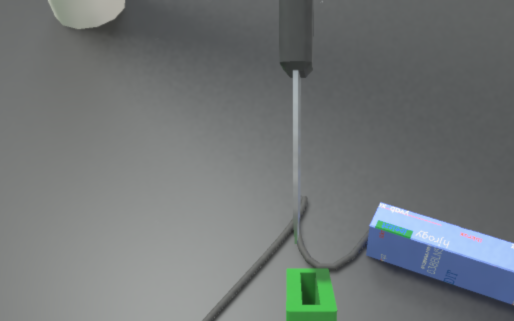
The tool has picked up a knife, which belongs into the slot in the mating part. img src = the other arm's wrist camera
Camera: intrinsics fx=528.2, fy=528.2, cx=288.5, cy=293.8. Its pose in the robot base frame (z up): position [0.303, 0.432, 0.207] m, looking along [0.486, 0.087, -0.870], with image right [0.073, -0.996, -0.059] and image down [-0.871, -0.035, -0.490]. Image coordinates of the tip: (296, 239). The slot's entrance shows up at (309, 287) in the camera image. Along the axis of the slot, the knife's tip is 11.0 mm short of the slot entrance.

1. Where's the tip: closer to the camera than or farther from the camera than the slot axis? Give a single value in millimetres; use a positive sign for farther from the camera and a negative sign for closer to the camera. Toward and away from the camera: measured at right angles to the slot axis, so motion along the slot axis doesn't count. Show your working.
Tip at (296, 239), slot at (309, 287)
Gap along the axis ≈ 11.0 mm
Pushed straight in, it lands at (296, 274)
Its miss has a component of 13.0 px farther from the camera
Scale that way ≈ 1.19 px/mm
Offset = 13.0 / 1.19 = 10.9 mm
Answer: 10.9
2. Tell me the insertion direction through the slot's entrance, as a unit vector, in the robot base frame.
[-0.63, 0.00, -0.78]
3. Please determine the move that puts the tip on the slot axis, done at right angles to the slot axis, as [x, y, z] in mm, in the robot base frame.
[-8.3, -4.5, 6.7]
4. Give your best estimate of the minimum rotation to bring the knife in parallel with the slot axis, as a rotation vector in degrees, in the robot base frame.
[0, -4, 0]
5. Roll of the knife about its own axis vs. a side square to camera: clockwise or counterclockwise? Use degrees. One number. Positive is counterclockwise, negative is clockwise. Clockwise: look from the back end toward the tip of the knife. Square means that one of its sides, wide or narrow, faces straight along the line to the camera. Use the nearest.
-2
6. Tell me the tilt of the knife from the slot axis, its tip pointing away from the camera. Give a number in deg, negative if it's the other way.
-4
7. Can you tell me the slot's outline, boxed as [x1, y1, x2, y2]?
[300, 272, 320, 305]
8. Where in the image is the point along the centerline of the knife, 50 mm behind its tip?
(297, 53)
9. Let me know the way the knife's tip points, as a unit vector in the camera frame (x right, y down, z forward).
[0.00, 0.95, 0.30]
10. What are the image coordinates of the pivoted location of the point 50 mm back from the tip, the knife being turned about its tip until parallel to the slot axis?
(297, 51)
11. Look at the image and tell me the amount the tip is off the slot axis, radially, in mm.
11.5 mm
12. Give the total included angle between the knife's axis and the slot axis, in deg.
4°
